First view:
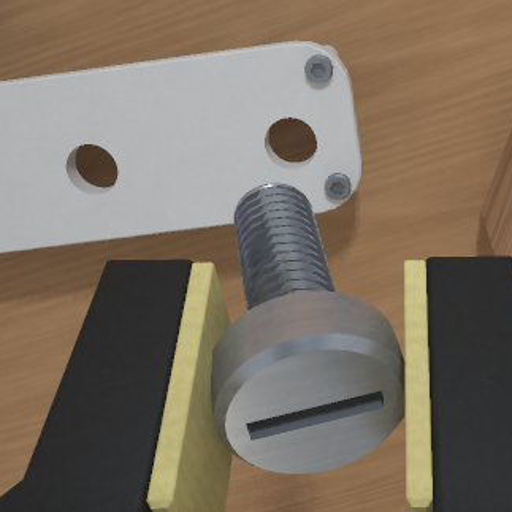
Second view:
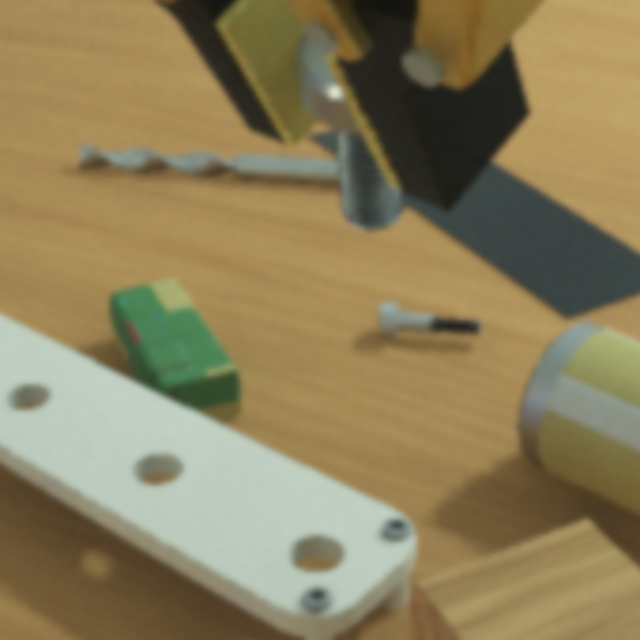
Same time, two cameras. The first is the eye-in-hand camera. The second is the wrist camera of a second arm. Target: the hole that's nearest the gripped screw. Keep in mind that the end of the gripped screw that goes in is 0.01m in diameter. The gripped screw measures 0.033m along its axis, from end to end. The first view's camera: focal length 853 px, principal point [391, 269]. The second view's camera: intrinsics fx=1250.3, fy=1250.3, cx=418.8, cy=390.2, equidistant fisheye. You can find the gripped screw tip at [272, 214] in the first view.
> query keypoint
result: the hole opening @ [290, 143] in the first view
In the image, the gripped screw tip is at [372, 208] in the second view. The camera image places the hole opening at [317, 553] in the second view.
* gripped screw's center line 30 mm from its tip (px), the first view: [311, 391]
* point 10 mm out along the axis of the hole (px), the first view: [284, 155]
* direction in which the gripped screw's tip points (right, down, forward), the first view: [-0.23, -0.62, 0.75]
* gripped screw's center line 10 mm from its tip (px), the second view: [370, 164]
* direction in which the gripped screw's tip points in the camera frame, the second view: [0.00, 0.54, 0.84]
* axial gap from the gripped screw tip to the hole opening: 70.9 mm
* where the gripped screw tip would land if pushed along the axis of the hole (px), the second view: [369, 552]
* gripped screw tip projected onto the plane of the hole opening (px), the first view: [322, 108]
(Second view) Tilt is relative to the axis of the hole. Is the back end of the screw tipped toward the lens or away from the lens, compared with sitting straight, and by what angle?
Toward the lens, 23°
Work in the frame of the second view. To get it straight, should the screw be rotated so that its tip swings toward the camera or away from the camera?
Toward the camera
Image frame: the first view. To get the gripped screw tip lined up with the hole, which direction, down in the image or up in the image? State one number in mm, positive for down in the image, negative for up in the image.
7.2
